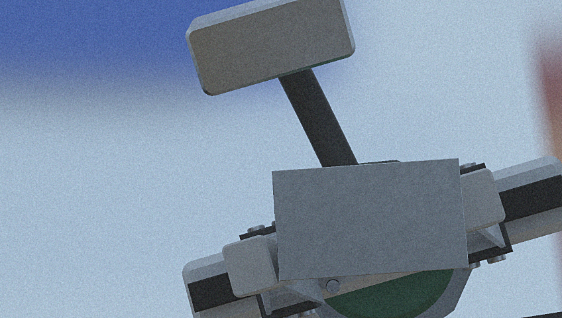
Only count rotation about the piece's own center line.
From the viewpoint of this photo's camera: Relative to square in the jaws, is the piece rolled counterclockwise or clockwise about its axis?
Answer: Clockwise
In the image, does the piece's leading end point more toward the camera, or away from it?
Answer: Toward
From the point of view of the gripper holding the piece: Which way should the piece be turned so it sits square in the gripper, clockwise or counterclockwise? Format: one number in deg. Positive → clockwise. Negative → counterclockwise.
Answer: +12
